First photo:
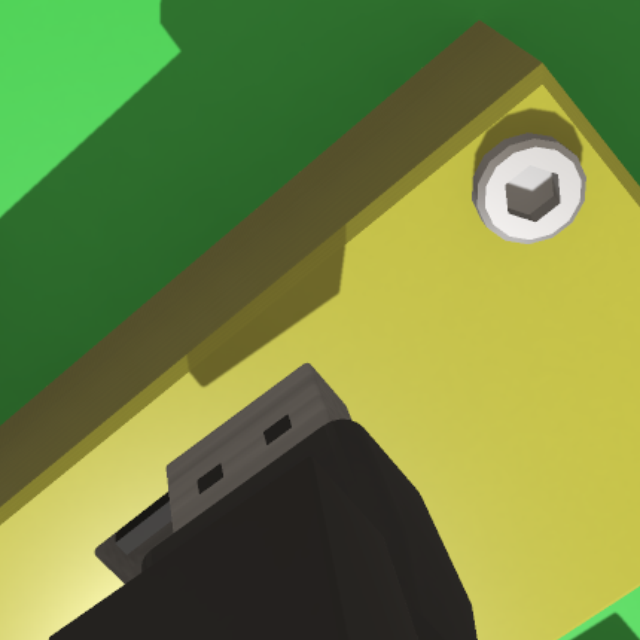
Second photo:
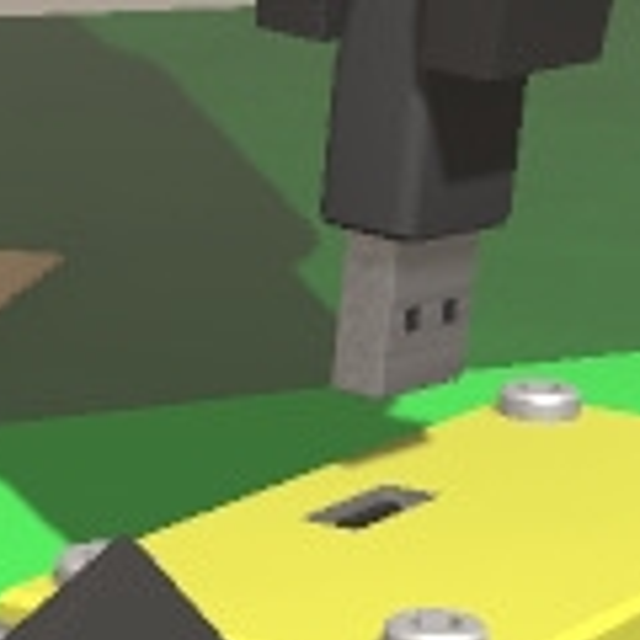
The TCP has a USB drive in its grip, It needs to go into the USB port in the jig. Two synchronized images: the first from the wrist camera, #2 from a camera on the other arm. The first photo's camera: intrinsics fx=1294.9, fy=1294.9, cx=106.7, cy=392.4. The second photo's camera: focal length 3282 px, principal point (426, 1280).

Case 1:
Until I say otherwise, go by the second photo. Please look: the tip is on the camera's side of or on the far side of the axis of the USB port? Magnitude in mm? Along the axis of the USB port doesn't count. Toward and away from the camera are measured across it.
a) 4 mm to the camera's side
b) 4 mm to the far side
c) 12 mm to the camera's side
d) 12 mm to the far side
d
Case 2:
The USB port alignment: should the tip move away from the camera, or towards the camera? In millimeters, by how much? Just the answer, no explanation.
Towards, 12 mm
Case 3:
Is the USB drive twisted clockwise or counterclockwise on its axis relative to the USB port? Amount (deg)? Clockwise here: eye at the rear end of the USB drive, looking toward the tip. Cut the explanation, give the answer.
Clockwise, 3°
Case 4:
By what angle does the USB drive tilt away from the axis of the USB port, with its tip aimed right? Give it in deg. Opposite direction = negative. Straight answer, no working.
-4
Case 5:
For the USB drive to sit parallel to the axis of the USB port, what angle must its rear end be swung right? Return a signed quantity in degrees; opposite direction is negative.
-4
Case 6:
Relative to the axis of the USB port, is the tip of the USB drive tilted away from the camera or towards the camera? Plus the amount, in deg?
0°
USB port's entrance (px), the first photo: (175, 526)
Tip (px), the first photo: (254, 436)
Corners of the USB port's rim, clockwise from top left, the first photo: (90, 551), (217, 452), (263, 499), (136, 595)
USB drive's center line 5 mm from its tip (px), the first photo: (264, 472)
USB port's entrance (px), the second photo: (371, 506)
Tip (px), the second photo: (397, 384)
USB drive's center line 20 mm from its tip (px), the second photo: (427, 112)
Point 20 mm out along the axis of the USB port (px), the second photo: (380, 228)
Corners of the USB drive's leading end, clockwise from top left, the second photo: (329, 388), (414, 367), (463, 380), (379, 402)
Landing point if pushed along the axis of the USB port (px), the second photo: (394, 468)
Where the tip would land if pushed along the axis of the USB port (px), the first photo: (250, 397)
